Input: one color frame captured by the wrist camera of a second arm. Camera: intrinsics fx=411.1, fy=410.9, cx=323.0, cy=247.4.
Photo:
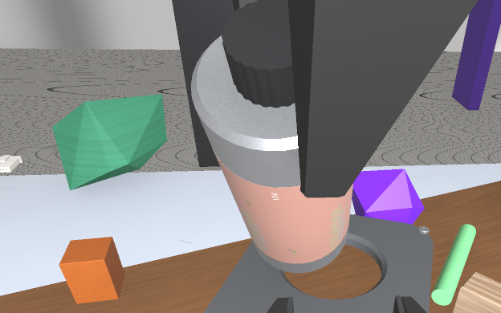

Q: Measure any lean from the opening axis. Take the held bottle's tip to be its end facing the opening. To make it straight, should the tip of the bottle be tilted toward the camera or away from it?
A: The tip should be tilted 31° toward the camera.
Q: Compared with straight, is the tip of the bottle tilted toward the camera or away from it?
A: The tip is tilted 31° away from the camera.
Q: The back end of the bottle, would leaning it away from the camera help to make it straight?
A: Yes
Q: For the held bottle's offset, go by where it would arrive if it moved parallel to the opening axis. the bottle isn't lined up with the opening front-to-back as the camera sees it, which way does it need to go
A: forward, toward the camera
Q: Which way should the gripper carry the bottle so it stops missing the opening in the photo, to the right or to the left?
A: It should carry it to the right.
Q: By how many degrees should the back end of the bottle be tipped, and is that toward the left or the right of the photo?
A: 2°, toward the right.
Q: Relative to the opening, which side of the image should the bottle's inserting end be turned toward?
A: Left
